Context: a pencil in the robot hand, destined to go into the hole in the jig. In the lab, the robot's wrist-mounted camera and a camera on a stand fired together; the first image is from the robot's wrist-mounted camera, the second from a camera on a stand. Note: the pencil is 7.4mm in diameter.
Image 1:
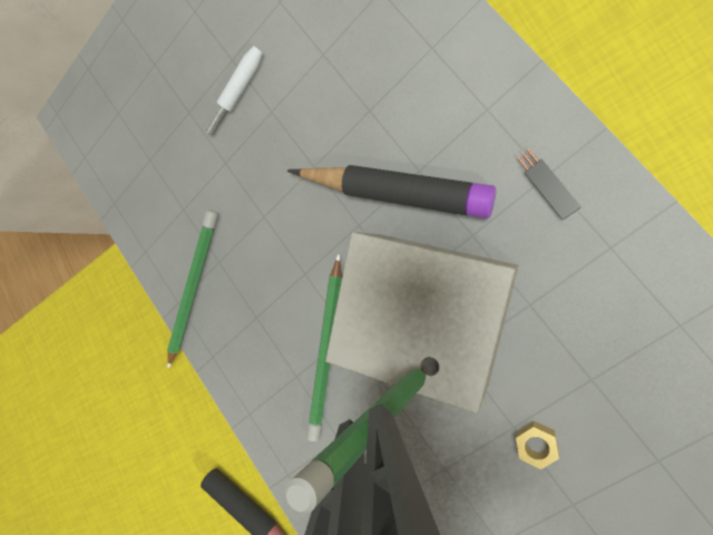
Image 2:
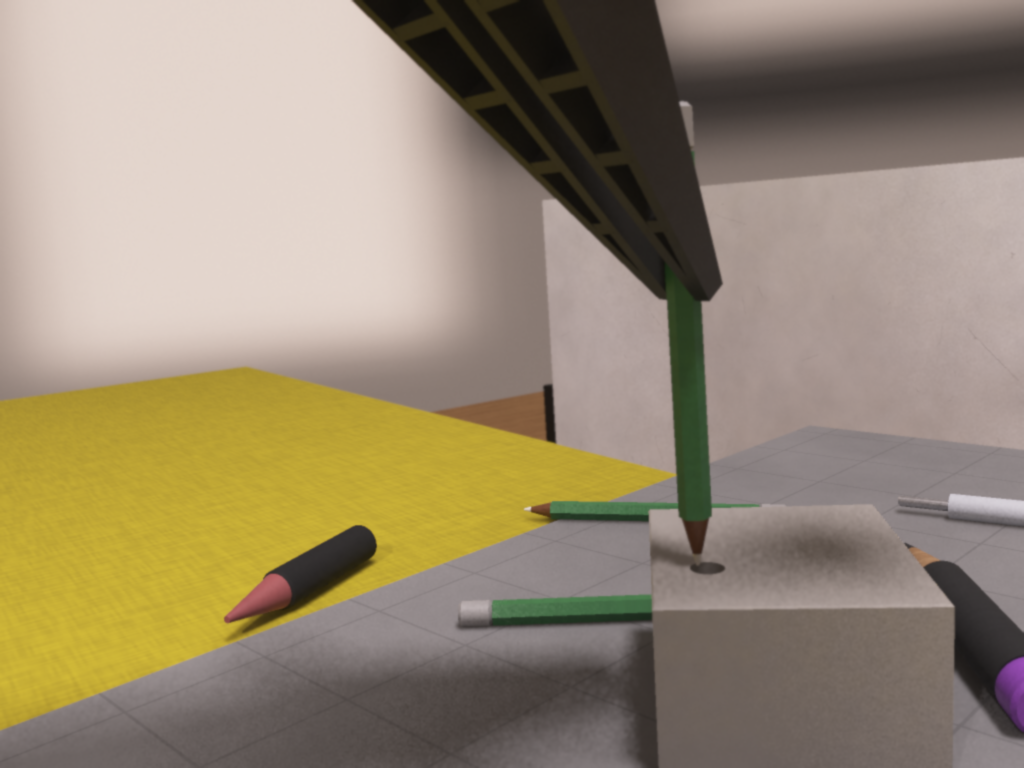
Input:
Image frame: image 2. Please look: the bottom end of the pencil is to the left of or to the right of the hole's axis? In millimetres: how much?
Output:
Left, 2.1 mm
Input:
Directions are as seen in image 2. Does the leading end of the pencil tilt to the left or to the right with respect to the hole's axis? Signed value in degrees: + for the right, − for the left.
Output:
1
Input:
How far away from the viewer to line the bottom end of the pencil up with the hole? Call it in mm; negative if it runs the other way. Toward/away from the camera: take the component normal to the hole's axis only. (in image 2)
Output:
-1.6
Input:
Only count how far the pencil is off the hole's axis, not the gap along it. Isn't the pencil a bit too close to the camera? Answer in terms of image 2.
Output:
No
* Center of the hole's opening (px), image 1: [429, 366]
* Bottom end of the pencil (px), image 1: [424, 370]
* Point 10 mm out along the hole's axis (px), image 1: [424, 372]
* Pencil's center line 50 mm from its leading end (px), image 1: [382, 412]
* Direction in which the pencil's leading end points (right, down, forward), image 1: [0.39, -0.06, 0.92]
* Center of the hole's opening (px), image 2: [707, 568]
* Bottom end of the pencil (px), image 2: [697, 564]
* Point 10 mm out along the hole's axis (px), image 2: [706, 525]
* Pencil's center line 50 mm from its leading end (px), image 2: [686, 344]
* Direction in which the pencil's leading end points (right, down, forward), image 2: [0.08, 0.99, 0.15]
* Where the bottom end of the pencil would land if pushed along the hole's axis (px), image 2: [697, 565]
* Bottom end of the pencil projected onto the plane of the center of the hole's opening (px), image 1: [424, 369]
